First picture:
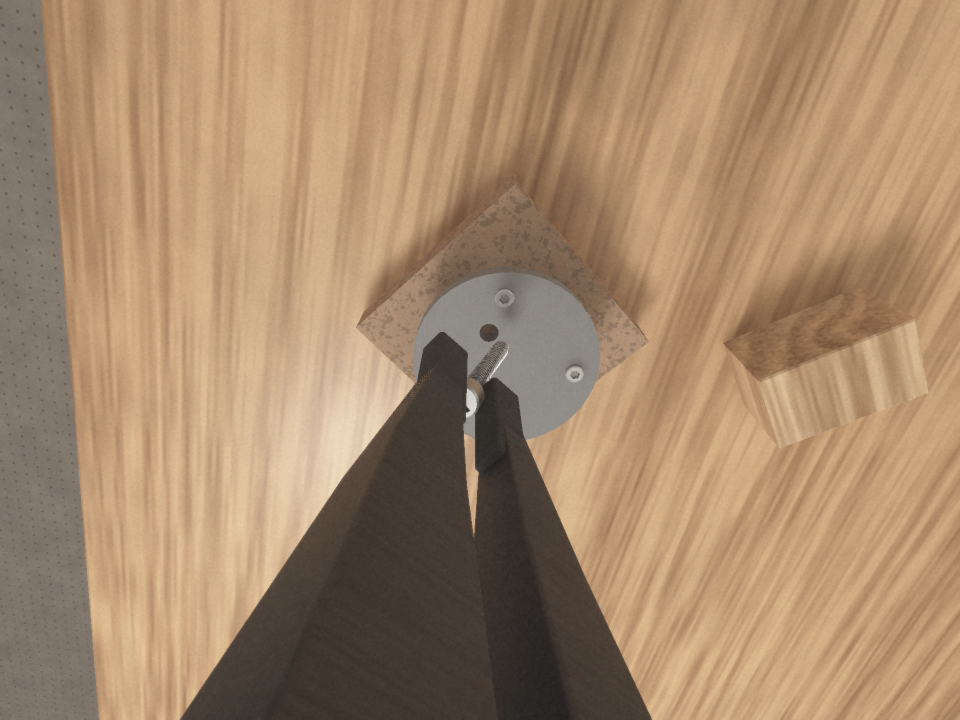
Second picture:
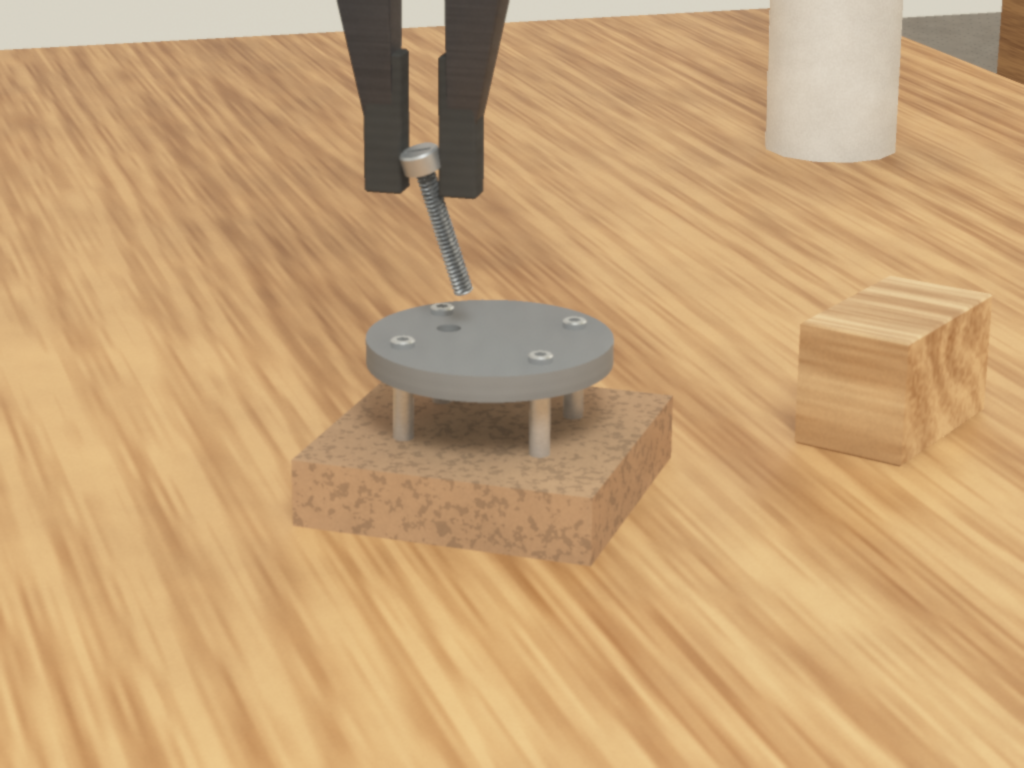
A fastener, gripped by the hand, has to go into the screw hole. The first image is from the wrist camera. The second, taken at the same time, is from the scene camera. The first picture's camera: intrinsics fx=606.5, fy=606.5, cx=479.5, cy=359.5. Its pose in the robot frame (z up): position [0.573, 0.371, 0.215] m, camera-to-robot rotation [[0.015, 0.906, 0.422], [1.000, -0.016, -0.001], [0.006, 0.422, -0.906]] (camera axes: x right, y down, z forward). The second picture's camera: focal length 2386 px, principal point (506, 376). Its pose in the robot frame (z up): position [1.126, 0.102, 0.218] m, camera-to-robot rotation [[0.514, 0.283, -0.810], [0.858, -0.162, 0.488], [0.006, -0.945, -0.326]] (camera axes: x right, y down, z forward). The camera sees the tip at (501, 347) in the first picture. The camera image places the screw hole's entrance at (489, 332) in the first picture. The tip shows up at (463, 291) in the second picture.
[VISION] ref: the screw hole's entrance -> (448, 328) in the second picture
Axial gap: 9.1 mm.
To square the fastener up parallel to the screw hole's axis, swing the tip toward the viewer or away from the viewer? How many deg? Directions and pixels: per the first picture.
Toward, 4 deg

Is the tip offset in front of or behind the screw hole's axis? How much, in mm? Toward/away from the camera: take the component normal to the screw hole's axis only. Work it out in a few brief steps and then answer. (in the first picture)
The first picture: tip at (501, 347), screw hole at (489, 332)
The second picture: tip at (463, 291), screw hole at (448, 328)
Let g be the gap along the axis, d the offset away from the first picture's camera, and s the offset to the right in the first picture
s ≈ 3.5 mm
In the first picture it looks 4.7 mm out along the axis: 0.38 g + 0.92 d - 0.02 s = 4.7
In the second picture it looks 8.9 mm out along the axis: 0.95 g - 0.26 d + 0.17 s = 8.9
Solving: g = 9.1 mm, d = 1.4 mm
=> Behind, 1.4 mm

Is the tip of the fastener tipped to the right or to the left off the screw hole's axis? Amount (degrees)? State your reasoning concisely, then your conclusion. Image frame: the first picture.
Tip at (501, 347)
30 mm back along its center line: (470, 388)
If it were straight, that would be at (506, 395)
The difference has a component of 35.4 px to the left
At about 3.93 px/mm, that's 35.4 / 3.93 = 9.0 mm
Its back end leans asin(9.0 / 30) = 17° that way, so its tip points to the right
=> Right, 17 deg

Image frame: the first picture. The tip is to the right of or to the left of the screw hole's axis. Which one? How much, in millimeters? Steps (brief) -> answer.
Tip at (501, 347), screw hole at (489, 332)
Gap along the axis ≈ 9.1 mm
Pushed straight in, it lands at (500, 336)
Its miss has a component of 11.2 px to the right
Scale that way ≈ 3.21 px/mm
Offset = 11.2 / 3.21 = 3.5 mm
=> Right, 3.5 mm
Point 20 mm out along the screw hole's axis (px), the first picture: (490, 360)
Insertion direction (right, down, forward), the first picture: [-0.01, -0.42, 0.91]
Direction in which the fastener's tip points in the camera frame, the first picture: [0.30, -0.36, 0.88]
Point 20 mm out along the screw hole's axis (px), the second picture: (448, 248)
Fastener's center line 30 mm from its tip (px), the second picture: (427, 180)
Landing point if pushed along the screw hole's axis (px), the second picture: (463, 327)

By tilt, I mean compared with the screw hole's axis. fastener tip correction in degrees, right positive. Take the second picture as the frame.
-17

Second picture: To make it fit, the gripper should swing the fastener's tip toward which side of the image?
Left
